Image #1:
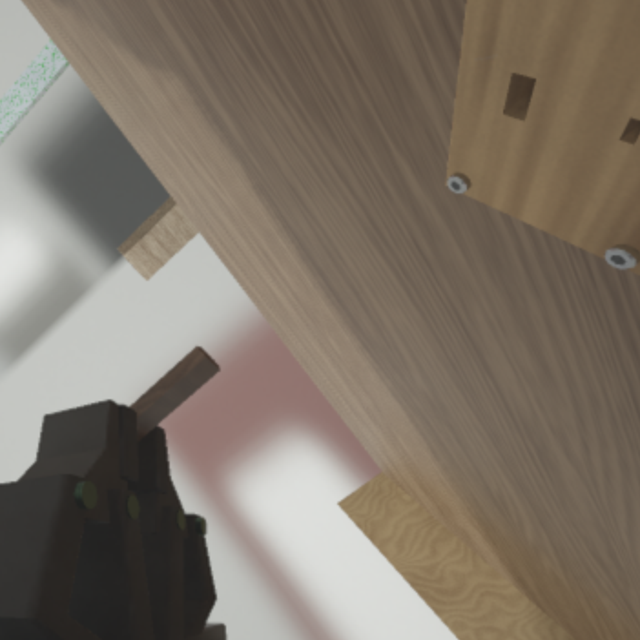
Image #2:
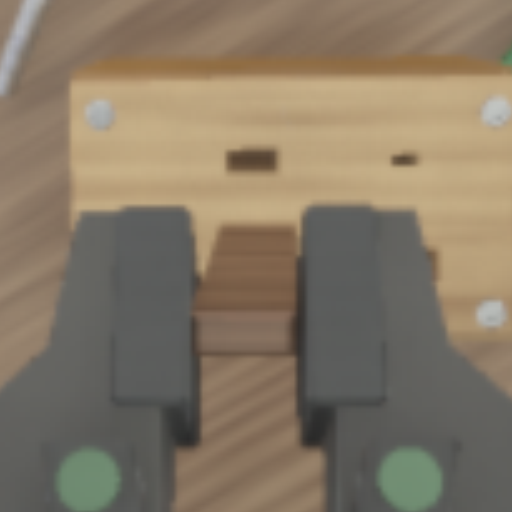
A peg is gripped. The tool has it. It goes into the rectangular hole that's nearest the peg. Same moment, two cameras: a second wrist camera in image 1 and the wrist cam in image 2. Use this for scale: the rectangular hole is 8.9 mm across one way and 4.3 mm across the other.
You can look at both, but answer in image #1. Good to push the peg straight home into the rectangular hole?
Yes. It's lined up and straight, so push it straight in.
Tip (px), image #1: (210, 356)
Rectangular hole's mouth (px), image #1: (518, 97)
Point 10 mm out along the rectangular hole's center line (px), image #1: (467, 140)
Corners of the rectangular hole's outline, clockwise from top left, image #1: (512, 72), (536, 78), (524, 121), (502, 114)
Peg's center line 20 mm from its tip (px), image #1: (144, 415)
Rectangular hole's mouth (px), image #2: (252, 161)
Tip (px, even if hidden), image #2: (258, 238)
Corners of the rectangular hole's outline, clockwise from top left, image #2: (226, 149), (278, 149), (278, 173), (226, 174)
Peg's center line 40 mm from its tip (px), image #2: (243, 332)
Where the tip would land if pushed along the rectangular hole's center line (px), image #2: (253, 160)
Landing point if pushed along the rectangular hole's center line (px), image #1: (517, 96)
